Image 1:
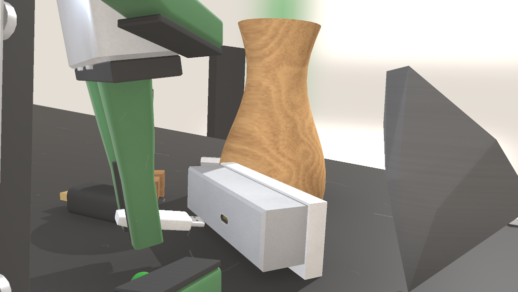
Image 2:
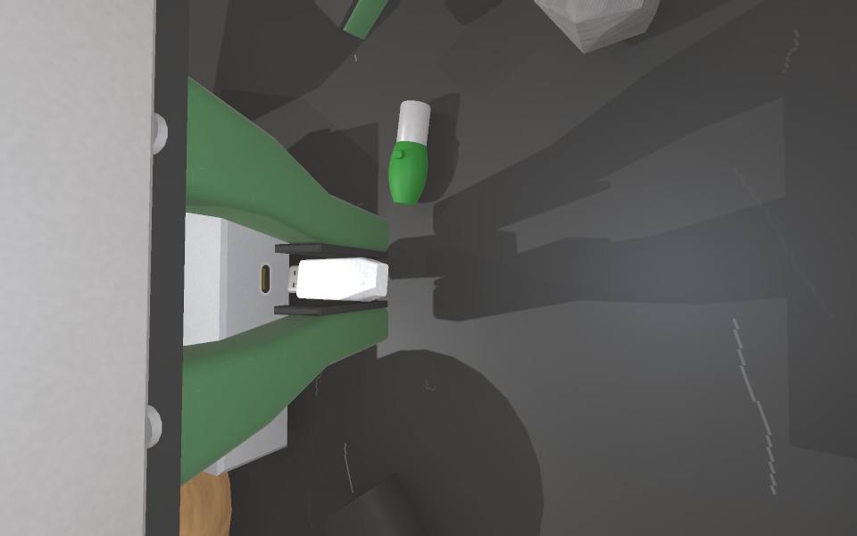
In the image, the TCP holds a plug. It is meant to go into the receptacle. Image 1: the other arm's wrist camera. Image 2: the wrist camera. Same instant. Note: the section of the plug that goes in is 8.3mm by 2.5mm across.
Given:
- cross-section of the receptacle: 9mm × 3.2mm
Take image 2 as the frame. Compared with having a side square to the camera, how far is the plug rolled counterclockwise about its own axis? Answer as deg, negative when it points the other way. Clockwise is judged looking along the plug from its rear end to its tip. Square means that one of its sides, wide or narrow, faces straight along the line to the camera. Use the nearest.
-5
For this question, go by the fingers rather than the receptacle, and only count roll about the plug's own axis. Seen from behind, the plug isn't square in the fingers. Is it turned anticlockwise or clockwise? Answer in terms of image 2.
clockwise
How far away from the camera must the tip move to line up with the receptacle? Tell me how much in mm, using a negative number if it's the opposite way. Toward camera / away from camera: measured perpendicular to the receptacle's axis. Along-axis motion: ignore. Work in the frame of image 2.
0.0
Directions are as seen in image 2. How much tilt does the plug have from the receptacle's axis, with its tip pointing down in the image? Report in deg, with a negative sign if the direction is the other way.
0
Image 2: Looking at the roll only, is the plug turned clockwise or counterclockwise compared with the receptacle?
clockwise
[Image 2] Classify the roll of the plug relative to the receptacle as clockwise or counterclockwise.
clockwise
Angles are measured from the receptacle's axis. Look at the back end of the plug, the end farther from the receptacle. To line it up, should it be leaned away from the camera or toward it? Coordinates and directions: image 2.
Away
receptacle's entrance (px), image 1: (224, 219)
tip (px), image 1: (201, 221)
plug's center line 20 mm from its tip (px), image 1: (160, 219)
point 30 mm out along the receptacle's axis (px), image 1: (163, 226)
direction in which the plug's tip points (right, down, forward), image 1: [0.86, 0.14, 0.49]
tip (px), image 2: (291, 279)
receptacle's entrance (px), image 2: (265, 278)
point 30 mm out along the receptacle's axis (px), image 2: (338, 279)
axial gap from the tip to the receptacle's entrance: 11.5 mm
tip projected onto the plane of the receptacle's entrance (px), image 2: (265, 279)
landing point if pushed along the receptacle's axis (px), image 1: (224, 219)
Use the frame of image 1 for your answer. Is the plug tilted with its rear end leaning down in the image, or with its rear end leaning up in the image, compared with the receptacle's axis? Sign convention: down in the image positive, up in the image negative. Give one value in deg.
-9
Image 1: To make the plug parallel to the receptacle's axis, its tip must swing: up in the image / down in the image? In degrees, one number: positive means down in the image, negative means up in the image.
-9
